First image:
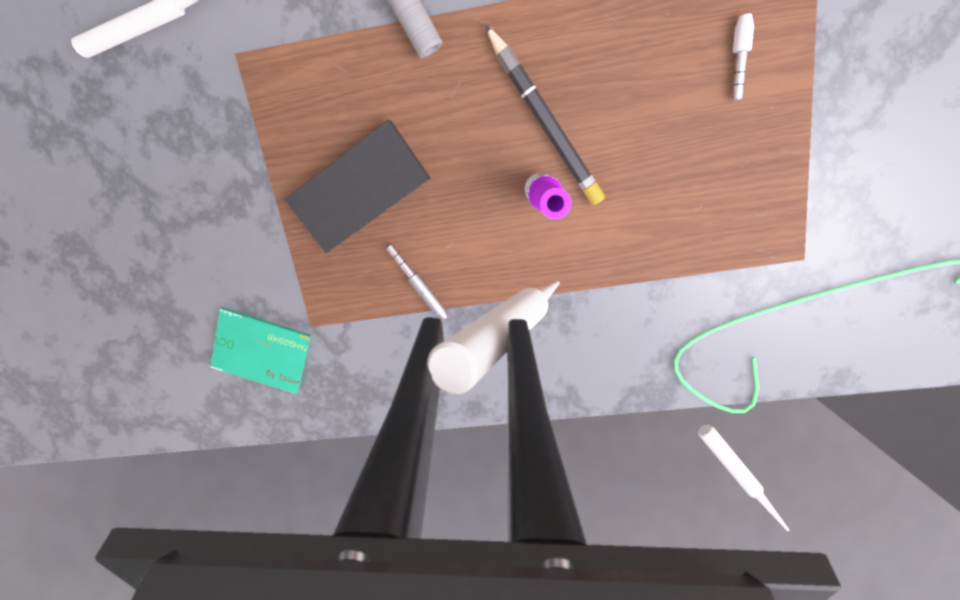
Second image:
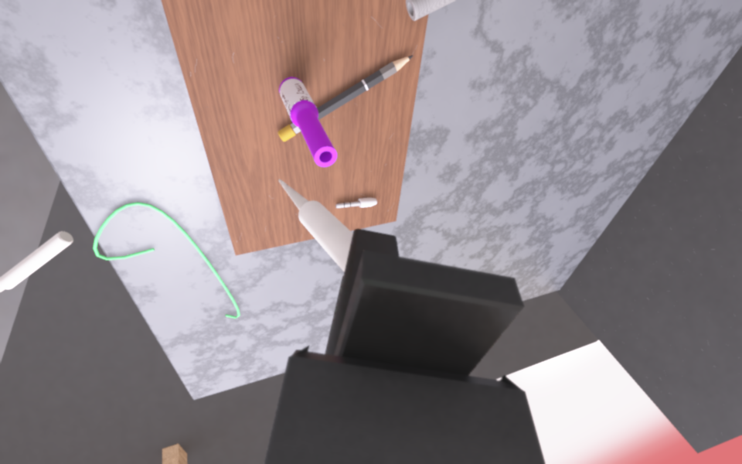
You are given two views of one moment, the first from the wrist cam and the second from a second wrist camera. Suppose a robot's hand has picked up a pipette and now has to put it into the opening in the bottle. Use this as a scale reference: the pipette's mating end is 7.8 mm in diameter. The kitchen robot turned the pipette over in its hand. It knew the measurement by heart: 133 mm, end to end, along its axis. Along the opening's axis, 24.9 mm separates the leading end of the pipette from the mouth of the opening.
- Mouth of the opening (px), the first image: (555,203)
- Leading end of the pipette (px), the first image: (557,282)
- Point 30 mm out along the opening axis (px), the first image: (562,210)
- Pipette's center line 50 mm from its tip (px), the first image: (533,302)
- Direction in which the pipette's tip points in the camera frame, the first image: [0.35, -0.20, 0.92]
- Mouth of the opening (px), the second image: (325,156)
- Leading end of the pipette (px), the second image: (279,180)
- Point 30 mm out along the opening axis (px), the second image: (338,182)
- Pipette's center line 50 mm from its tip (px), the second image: (308,210)
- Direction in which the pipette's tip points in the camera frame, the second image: [-0.48, -0.41, 0.77]
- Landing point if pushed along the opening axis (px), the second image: (272,157)
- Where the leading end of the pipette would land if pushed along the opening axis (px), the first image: (552,270)
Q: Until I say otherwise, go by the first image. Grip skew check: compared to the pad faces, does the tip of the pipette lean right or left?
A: Right
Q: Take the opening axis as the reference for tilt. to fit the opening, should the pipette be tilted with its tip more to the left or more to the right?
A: left
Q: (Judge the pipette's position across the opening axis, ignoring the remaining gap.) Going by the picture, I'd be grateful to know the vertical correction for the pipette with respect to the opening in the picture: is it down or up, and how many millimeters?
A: Up, 36 mm
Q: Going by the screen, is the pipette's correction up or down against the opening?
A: The correction is up on the screen.
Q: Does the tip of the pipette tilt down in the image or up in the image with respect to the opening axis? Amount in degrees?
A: Down, 5°
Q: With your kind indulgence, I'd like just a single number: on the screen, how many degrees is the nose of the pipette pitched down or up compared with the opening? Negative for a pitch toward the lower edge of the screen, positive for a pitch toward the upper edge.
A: -5°
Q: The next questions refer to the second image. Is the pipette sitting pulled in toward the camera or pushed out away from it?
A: Pulled in toward the camera, 15 mm.
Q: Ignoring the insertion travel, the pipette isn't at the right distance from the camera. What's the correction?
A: Move it farther from the camera.
